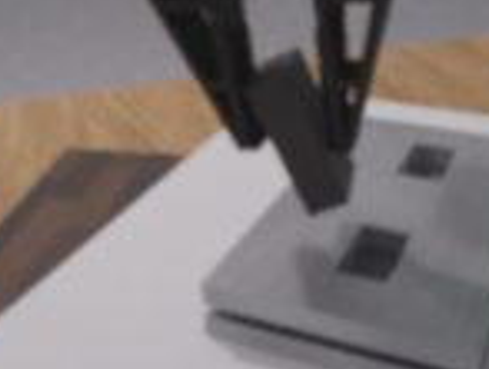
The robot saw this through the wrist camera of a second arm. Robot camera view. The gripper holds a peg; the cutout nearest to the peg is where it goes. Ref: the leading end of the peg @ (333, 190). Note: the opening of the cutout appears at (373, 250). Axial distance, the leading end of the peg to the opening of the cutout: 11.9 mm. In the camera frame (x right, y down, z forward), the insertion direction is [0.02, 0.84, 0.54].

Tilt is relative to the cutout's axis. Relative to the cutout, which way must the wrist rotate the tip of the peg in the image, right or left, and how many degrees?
Left, 25 degrees

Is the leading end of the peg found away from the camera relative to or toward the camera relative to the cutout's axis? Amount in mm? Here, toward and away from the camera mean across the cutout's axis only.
Away, 7.8 mm

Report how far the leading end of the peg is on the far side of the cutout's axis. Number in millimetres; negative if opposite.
7.8

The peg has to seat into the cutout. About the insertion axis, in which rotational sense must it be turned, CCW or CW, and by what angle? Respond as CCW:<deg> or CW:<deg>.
CW:14

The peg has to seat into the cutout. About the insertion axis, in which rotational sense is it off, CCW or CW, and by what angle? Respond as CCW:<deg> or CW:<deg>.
CCW:14

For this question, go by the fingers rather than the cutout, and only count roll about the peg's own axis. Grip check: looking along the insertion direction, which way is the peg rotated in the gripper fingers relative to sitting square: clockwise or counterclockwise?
Counterclockwise

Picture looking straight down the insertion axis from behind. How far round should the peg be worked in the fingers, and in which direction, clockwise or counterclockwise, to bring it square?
9° clockwise

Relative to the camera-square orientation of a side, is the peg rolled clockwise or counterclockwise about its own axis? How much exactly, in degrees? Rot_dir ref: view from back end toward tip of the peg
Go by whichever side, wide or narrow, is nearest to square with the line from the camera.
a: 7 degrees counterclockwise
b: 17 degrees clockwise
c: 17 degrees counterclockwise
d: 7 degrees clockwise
b
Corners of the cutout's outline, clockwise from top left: (362, 223), (411, 233), (385, 281), (332, 269)
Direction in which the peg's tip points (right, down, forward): [0.44, 0.80, 0.40]
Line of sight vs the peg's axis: 67 degrees
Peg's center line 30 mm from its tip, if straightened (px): (336, 73)
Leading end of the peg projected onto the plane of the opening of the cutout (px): (332, 231)
